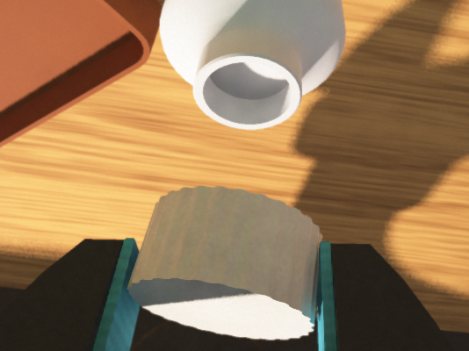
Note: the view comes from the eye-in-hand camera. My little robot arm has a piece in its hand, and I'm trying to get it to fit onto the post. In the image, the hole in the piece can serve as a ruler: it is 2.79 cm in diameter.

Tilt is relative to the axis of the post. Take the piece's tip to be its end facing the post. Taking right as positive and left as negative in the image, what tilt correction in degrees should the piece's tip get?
-7°
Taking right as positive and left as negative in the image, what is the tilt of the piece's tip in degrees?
7°
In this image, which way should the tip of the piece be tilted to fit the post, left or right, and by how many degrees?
Left, 7 degrees
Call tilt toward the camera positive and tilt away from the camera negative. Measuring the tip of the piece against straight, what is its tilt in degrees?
+8°
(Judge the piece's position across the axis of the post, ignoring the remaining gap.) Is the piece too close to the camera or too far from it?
Too close
